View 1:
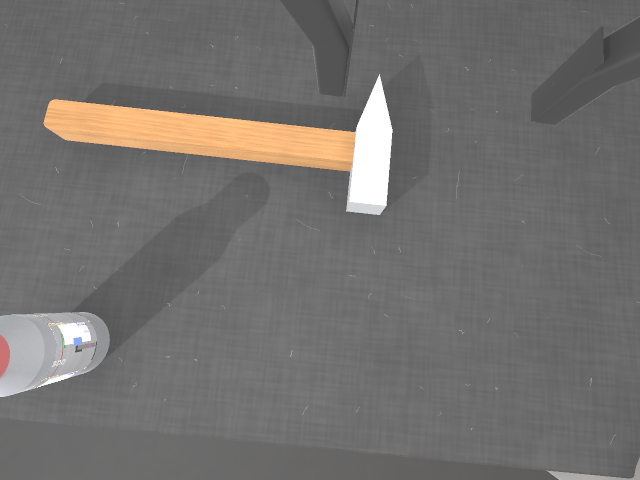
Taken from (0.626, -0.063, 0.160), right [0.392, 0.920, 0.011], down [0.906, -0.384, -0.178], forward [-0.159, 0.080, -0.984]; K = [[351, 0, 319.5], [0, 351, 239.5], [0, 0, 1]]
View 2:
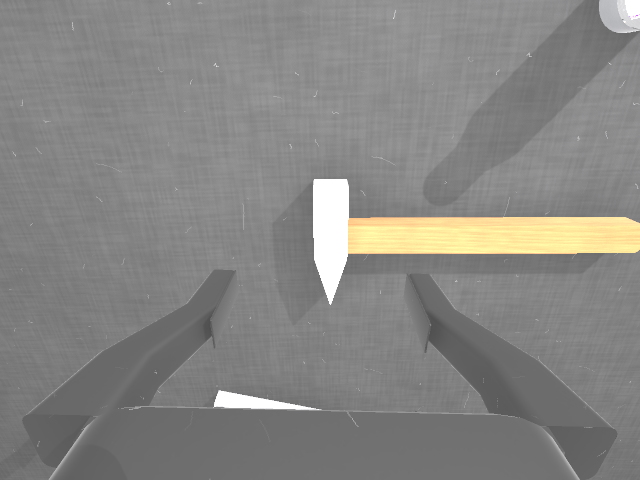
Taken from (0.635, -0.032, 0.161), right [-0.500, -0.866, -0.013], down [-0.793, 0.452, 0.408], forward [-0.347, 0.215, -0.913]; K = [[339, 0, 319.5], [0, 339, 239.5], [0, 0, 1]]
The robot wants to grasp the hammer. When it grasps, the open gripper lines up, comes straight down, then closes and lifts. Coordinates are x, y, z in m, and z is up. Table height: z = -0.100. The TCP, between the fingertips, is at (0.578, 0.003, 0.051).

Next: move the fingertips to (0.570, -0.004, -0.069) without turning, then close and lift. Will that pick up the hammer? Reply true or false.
false

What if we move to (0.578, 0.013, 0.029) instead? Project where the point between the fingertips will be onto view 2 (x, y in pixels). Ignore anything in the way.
(301, 266)

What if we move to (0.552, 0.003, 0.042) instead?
(350, 316)

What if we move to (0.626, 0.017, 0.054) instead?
(209, 196)

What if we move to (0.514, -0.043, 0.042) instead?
(483, 337)

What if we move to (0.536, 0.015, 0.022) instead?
(341, 324)

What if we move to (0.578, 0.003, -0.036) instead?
(322, 208)

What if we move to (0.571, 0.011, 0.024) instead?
(312, 271)

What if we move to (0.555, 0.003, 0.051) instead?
(349, 326)
